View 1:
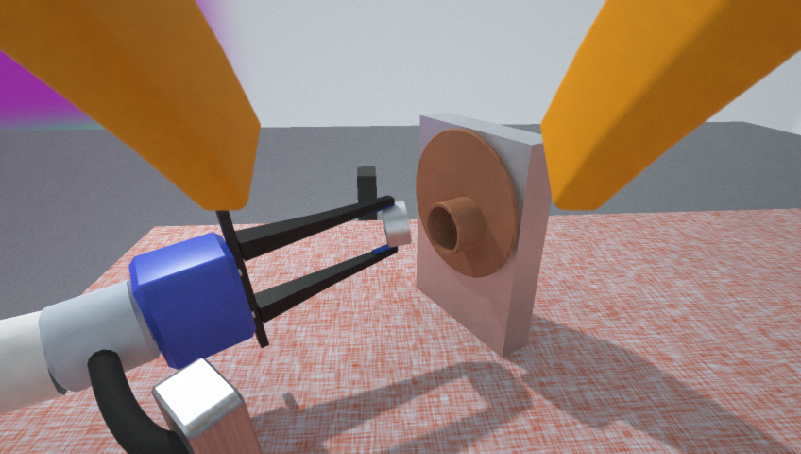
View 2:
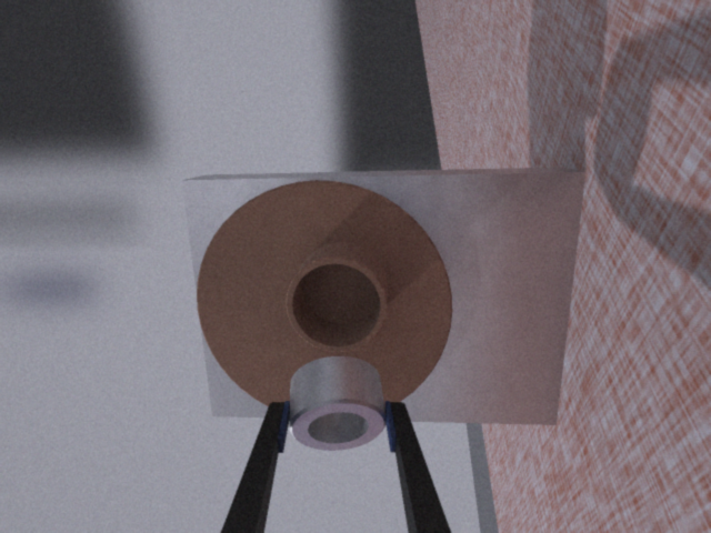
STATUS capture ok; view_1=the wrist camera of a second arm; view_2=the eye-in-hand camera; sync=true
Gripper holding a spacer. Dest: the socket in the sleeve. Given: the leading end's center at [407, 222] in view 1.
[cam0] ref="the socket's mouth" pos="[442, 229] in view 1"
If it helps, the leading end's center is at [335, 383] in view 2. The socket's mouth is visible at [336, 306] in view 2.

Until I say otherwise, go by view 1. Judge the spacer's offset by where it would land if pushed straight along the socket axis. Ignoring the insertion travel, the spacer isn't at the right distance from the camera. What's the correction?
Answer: Bring it closer to the camera.

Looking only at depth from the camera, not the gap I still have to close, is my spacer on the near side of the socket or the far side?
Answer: It's on the far side.

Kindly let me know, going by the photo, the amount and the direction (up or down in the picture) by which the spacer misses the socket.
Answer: Up, 13 mm

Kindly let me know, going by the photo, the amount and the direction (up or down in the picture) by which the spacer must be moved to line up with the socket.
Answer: Down, 13 mm

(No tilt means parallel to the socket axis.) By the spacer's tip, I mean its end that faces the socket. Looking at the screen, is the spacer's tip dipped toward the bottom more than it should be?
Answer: Yes

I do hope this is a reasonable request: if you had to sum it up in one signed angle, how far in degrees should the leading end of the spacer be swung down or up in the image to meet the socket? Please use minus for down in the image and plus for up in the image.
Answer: +5°

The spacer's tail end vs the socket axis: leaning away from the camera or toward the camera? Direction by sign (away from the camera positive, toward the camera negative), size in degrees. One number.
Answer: 26

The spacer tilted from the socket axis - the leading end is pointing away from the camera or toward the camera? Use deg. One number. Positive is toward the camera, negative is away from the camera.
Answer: 26
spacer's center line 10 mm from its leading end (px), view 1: [394, 224]
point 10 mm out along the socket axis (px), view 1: [431, 232]
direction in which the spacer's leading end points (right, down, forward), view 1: [0.98, -0.18, 0.05]
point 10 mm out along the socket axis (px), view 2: [333, 316]
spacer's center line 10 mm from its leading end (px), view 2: [337, 407]
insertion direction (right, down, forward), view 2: [0.08, -0.28, 0.96]
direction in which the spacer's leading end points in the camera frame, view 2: [-0.08, -0.66, 0.75]
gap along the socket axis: 14 mm
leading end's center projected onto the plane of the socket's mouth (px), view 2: [339, 365]
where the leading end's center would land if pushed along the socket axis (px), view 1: [421, 218]

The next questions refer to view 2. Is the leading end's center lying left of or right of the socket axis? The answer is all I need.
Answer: right

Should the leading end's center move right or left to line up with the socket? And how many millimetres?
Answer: 7 mm left
